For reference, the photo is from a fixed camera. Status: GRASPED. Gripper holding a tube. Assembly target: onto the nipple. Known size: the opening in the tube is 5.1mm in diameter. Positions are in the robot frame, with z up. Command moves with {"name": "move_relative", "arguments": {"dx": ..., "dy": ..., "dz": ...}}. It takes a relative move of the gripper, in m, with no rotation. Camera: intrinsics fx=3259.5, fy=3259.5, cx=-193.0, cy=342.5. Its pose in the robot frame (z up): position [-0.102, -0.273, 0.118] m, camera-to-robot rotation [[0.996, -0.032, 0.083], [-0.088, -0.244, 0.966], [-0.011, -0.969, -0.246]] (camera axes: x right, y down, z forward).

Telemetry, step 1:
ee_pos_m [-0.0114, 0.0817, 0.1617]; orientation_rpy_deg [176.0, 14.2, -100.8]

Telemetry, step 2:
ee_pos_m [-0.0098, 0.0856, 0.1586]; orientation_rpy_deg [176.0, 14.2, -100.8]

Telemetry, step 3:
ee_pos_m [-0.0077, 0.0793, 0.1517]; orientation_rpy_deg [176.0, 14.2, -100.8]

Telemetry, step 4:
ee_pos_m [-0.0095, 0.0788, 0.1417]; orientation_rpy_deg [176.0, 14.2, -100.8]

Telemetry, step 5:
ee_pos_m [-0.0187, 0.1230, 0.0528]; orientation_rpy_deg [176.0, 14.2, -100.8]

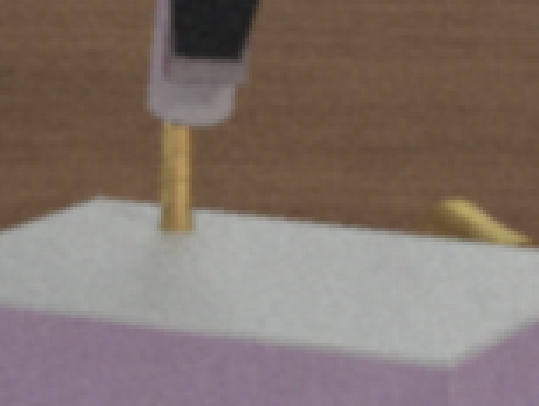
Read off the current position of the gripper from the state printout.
[-0.0187, 0.1230, 0.0528]
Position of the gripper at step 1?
[-0.0114, 0.0817, 0.1617]
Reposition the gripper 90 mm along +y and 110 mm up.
{"name": "move_relative", "arguments": {"dx": 0.0000, "dy": 0.0900, "dz": 0.1100}}
